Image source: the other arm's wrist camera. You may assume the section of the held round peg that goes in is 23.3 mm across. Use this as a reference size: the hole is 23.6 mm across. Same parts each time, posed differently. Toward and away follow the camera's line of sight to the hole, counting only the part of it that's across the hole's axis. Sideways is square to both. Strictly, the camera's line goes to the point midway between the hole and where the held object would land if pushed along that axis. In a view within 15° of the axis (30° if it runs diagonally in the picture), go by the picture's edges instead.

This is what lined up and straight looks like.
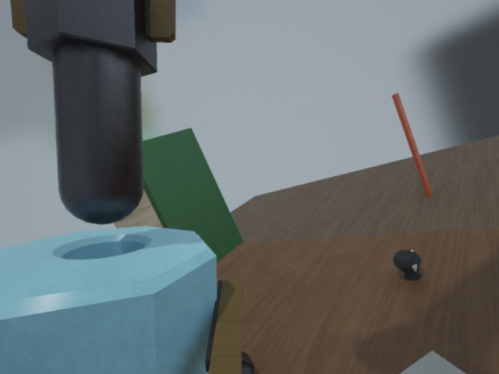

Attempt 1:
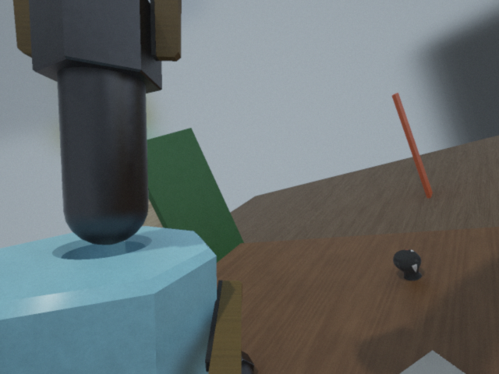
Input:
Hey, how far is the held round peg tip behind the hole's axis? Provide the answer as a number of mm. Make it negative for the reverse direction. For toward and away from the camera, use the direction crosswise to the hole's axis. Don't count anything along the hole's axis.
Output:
-2
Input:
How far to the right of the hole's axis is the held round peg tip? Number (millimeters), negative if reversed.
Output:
+1
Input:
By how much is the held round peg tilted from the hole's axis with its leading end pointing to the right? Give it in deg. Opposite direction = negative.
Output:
0
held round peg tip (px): (110, 243)
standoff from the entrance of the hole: 1 mm

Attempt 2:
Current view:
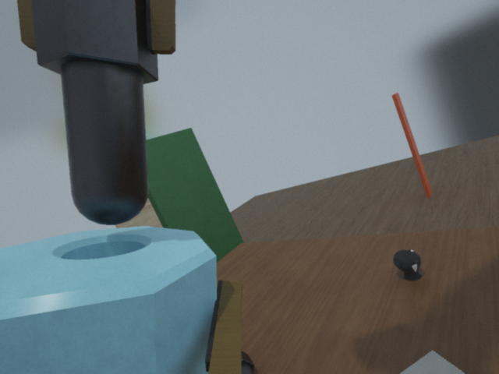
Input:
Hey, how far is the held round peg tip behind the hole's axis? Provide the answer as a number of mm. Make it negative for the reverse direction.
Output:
+7
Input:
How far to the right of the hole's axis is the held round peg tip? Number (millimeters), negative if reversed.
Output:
+3
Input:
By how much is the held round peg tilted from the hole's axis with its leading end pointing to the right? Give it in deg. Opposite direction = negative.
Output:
+2
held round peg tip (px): (114, 223)
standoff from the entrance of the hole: 5 mm

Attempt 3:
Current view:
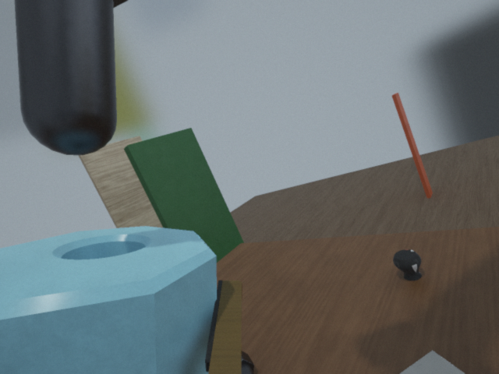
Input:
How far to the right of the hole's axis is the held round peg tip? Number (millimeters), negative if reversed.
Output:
-7
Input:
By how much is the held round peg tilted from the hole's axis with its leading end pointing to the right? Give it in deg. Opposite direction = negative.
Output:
0
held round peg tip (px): (74, 154)
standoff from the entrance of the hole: 29 mm
